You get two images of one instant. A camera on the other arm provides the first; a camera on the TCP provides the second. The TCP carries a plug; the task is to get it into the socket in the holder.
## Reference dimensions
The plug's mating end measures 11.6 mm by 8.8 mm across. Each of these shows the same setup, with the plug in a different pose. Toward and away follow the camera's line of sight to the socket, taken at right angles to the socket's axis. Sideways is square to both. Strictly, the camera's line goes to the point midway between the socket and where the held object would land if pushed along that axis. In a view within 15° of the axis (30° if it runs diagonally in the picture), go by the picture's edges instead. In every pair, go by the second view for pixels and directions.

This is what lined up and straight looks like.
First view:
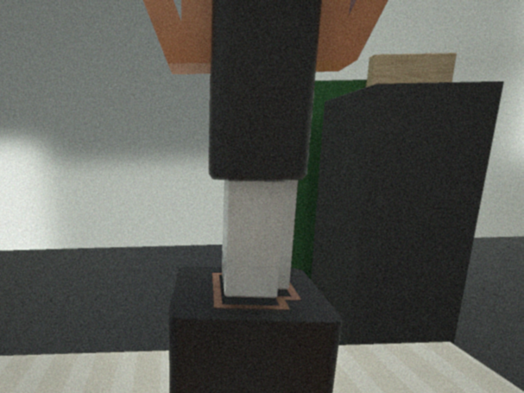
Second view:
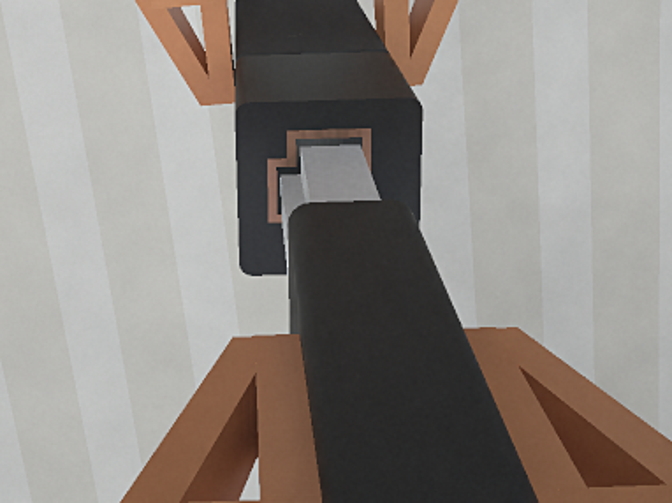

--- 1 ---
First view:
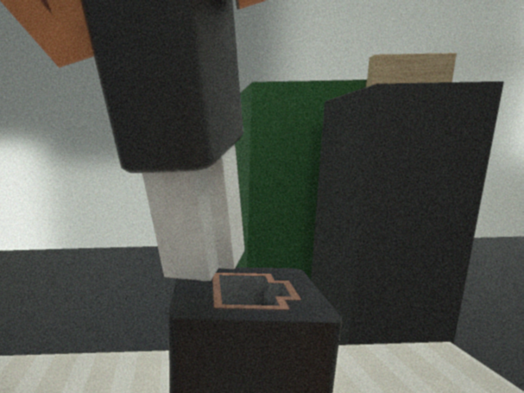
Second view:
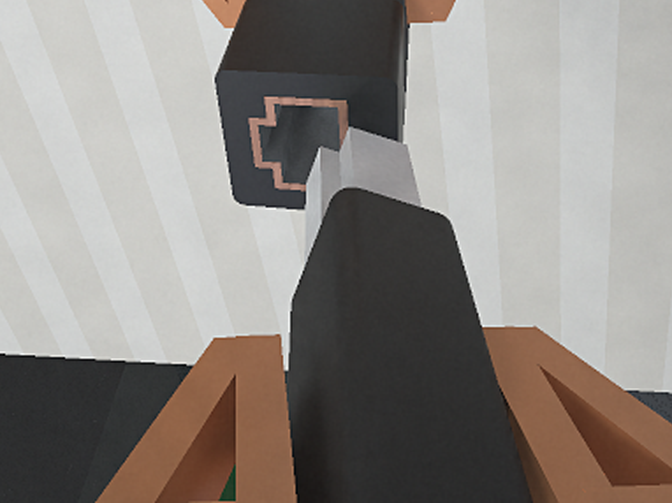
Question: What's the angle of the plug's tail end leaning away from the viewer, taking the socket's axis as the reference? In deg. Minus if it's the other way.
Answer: -15

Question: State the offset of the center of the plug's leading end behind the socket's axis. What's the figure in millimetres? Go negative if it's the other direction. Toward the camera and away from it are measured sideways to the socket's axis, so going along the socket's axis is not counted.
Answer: -0.9

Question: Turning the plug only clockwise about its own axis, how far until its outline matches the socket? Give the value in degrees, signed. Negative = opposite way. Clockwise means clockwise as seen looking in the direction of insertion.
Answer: -21
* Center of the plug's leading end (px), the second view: (360, 179)
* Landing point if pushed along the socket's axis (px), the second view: (363, 151)

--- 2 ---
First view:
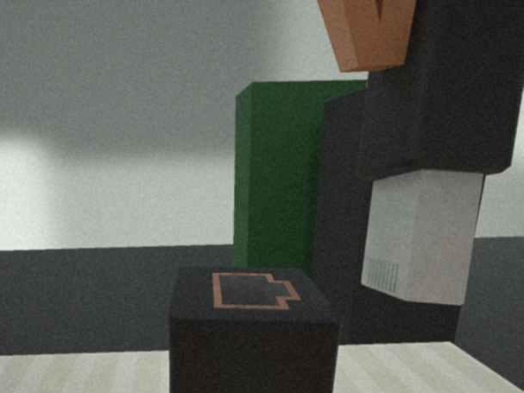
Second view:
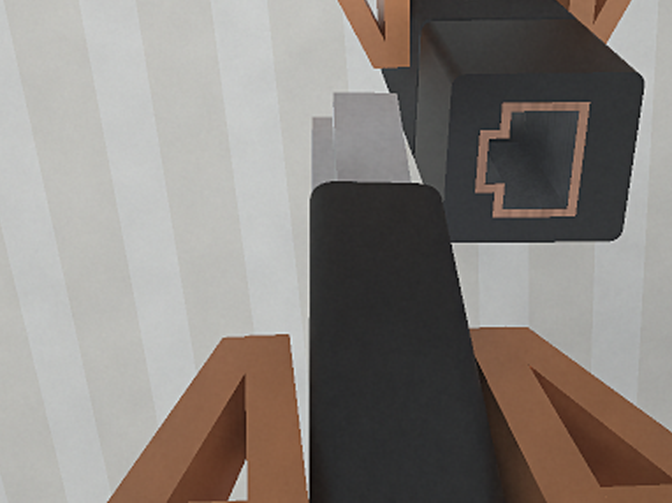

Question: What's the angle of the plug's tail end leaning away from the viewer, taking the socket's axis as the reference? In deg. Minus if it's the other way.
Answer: 8

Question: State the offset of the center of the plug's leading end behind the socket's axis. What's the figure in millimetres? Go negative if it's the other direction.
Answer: -12.5

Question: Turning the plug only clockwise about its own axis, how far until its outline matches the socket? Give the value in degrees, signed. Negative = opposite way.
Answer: 0
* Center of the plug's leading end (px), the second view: (362, 134)
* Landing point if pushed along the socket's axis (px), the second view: (361, 128)

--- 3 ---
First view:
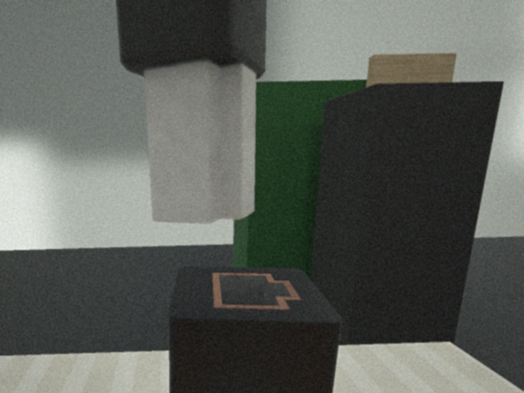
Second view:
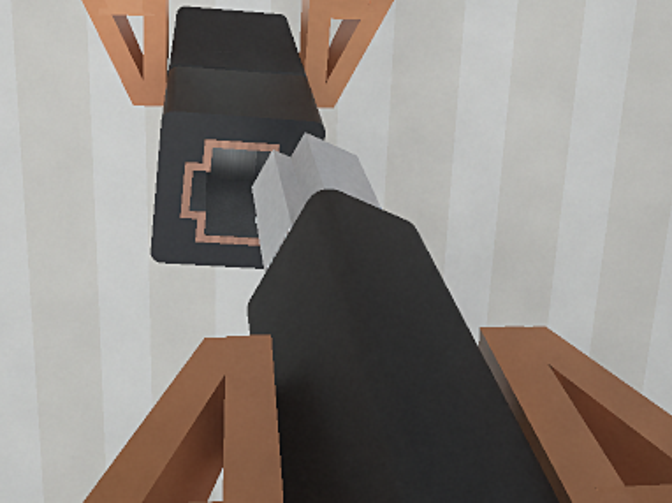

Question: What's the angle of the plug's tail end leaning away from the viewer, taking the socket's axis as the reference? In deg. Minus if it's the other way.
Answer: 1

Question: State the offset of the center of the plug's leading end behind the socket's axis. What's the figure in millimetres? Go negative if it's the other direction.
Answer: -6.3

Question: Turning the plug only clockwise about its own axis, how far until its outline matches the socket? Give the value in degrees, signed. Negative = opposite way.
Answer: -22
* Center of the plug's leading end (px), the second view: (305, 186)
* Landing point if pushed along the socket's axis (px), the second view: (293, 138)
